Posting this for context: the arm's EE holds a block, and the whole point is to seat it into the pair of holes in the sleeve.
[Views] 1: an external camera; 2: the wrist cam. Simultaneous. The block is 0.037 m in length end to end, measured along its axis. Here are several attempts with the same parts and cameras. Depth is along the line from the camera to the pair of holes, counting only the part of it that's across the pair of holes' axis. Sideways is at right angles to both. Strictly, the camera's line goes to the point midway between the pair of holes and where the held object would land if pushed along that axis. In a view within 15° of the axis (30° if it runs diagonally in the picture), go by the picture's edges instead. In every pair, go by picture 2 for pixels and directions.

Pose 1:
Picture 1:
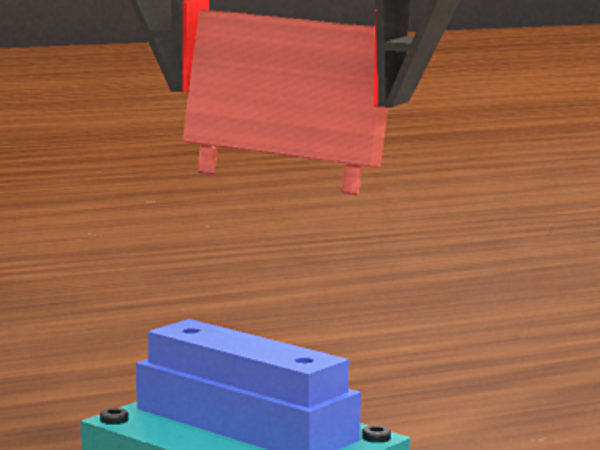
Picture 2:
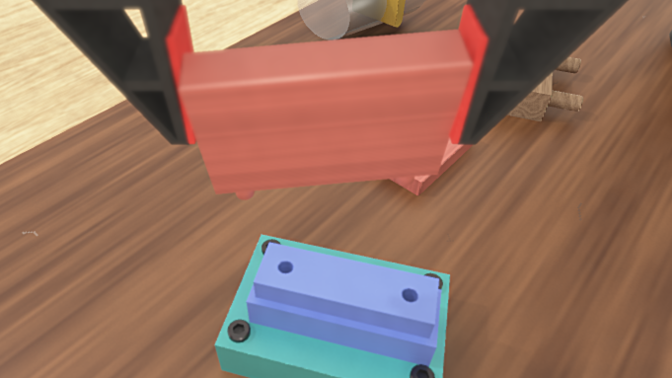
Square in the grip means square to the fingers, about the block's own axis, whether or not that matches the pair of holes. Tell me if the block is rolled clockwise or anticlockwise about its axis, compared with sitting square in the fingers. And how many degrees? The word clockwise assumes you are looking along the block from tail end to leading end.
5° anticlockwise
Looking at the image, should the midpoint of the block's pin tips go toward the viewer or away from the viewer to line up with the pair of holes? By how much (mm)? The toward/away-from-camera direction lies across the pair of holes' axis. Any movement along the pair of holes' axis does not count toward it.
2 mm away
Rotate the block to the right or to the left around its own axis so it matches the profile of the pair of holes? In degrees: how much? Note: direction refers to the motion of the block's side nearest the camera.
19° left
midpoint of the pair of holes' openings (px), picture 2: [346, 280]
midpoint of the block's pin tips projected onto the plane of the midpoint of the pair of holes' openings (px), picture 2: [321, 284]

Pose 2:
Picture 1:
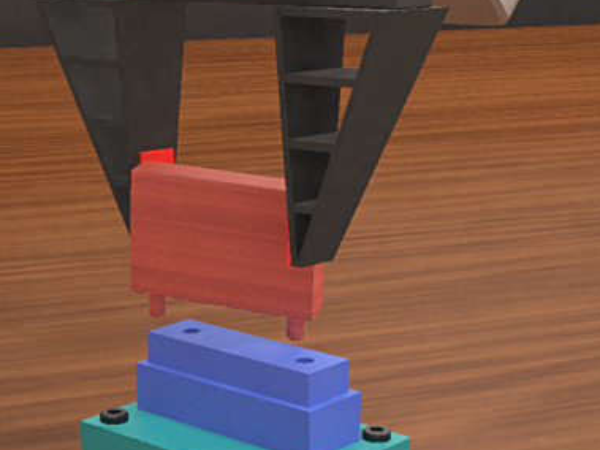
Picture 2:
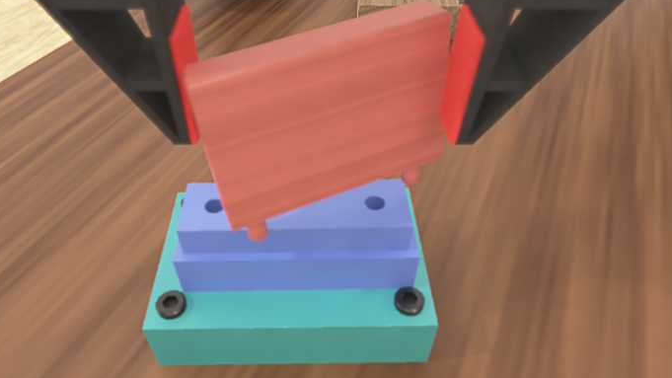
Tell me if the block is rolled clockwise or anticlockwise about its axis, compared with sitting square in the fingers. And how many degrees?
21° anticlockwise
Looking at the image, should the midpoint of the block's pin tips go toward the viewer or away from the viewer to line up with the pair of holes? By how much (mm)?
3 mm away
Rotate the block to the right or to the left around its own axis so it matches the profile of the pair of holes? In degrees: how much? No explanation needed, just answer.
21° left
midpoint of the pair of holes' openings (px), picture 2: [294, 203]
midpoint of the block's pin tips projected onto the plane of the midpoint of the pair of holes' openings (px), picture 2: [337, 213]

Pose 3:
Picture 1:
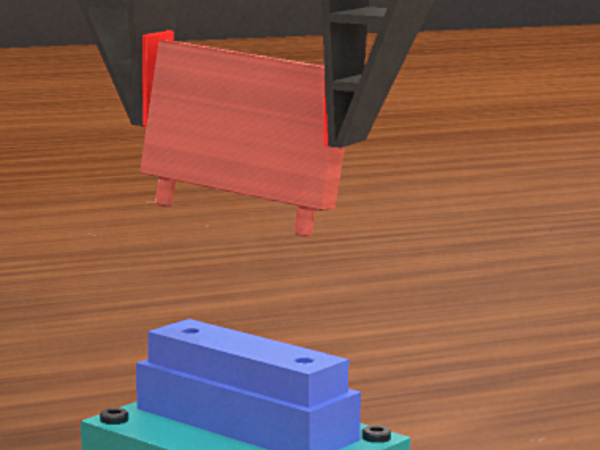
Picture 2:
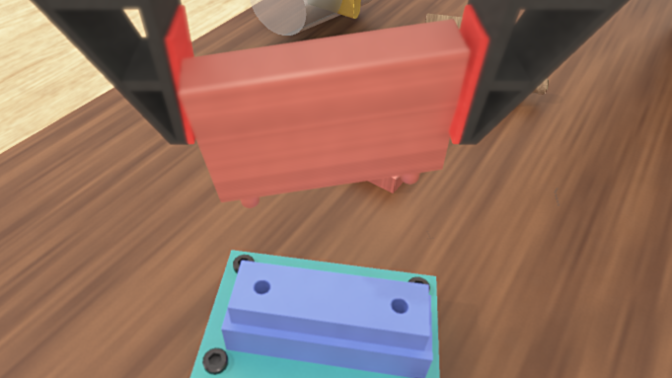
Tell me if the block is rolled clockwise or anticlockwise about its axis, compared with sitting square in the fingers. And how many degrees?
7° anticlockwise
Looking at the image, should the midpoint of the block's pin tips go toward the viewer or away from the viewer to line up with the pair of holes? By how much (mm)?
7 mm toward
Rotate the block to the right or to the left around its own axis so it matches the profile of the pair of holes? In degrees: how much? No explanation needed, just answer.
16° left
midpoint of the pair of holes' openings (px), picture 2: [329, 295]
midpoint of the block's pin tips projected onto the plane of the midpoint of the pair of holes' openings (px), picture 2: [326, 271]

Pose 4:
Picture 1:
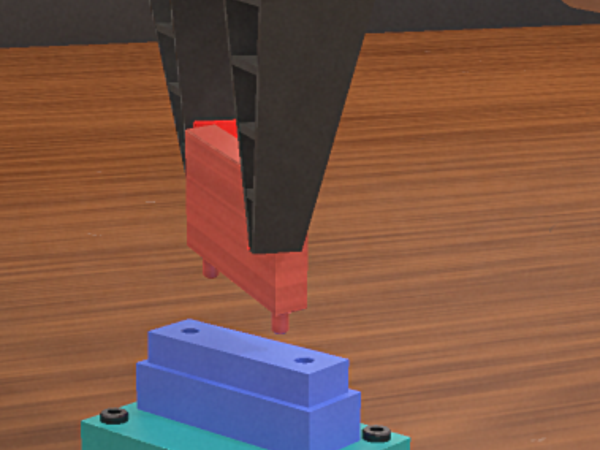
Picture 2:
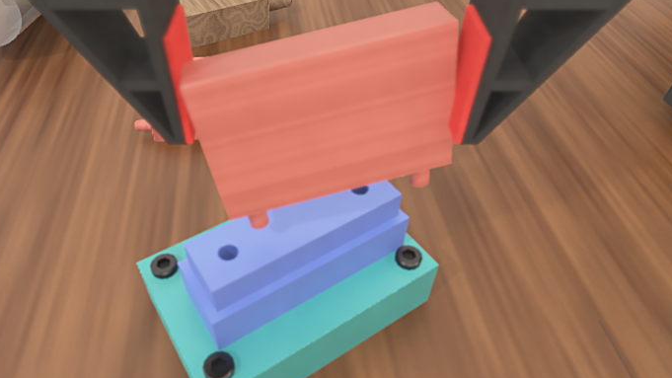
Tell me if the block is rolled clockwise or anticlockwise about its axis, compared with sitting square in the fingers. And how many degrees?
12° anticlockwise
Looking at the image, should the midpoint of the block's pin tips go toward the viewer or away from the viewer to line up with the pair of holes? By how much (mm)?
2 mm away
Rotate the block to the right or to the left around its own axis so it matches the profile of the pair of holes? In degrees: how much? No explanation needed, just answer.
21° right
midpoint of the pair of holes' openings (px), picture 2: [297, 218]
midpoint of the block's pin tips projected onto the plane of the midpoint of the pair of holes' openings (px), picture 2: [338, 225]

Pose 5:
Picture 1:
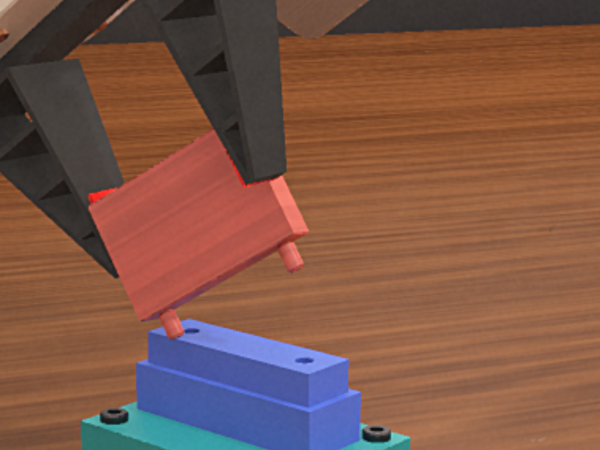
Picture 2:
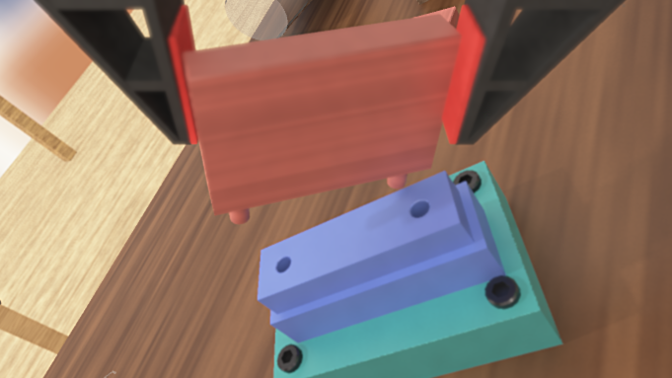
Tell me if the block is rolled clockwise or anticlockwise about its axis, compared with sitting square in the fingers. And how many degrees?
17° anticlockwise
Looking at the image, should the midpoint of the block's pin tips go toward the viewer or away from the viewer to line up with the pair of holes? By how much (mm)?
3 mm toward
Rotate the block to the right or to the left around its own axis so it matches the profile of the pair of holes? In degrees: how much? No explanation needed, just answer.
17° left
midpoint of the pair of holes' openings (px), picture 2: [347, 238]
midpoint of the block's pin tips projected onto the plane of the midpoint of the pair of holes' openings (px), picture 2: [345, 226]
